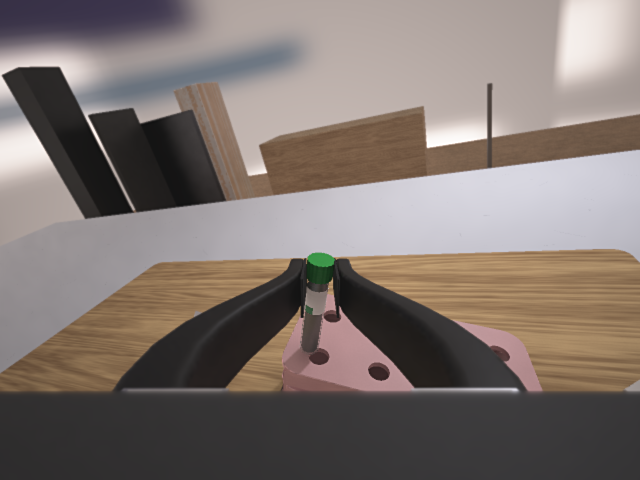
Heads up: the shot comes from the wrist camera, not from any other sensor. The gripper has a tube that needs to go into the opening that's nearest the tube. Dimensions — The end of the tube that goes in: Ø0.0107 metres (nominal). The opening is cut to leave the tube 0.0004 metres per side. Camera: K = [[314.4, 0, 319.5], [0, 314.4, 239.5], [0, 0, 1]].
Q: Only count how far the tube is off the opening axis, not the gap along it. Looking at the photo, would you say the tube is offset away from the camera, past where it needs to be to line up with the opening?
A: Yes
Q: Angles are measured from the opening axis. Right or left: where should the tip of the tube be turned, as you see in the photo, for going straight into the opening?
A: right
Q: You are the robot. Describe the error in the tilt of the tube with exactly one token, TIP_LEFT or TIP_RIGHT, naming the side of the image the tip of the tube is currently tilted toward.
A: TIP_LEFT
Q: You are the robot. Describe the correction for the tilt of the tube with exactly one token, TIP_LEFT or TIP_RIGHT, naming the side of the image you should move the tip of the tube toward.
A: TIP_RIGHT
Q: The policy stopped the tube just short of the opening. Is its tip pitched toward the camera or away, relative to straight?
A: Its tip is pitched toward the camera.
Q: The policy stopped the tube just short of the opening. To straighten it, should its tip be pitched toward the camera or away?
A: Its tip should be pitched away from the camera.
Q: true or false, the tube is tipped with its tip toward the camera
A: true
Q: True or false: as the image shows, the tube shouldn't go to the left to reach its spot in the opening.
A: True
